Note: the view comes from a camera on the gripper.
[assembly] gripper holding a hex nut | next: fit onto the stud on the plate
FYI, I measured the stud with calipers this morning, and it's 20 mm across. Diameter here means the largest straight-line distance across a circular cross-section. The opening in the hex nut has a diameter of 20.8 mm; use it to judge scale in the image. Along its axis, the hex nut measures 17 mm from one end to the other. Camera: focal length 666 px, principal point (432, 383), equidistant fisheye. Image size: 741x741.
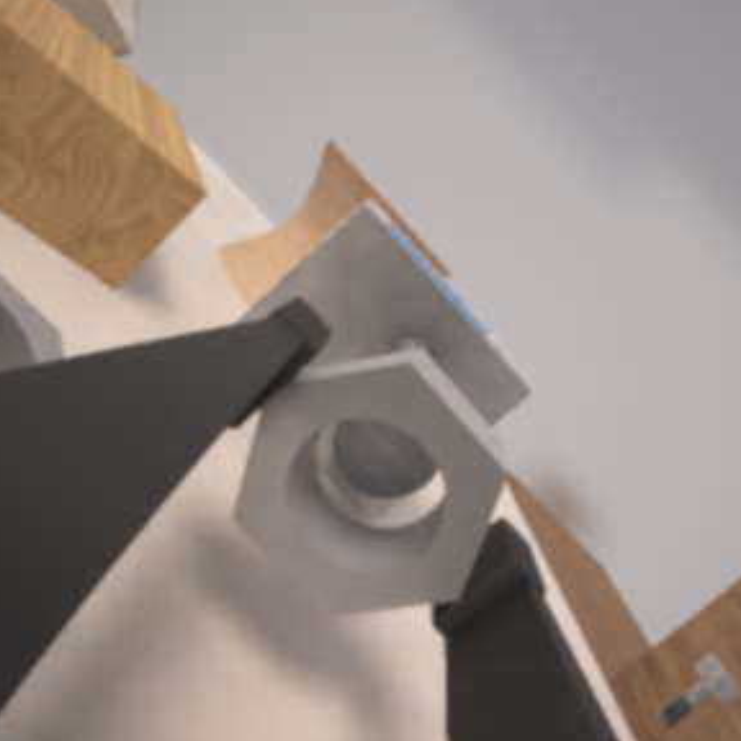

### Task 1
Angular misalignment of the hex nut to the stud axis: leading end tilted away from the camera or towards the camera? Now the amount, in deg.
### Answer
away, 1°

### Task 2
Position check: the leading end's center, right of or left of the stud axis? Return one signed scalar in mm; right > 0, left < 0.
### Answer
0.1

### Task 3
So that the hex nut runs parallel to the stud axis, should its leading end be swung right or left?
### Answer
left

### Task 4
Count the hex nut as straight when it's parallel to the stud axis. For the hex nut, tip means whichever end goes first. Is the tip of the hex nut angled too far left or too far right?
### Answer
Too far right

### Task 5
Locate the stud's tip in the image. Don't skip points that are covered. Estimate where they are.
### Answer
(386, 447)

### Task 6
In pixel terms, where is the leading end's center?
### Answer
(382, 463)

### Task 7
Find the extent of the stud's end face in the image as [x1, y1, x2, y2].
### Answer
[332, 393, 441, 498]

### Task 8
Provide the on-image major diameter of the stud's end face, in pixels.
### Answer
109 px

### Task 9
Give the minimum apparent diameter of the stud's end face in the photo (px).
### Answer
104 px

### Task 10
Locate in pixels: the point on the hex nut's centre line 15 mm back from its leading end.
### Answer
(366, 493)

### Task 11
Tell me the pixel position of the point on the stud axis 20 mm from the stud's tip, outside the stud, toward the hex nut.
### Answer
(374, 488)

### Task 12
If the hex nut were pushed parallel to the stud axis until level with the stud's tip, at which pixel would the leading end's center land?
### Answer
(387, 446)
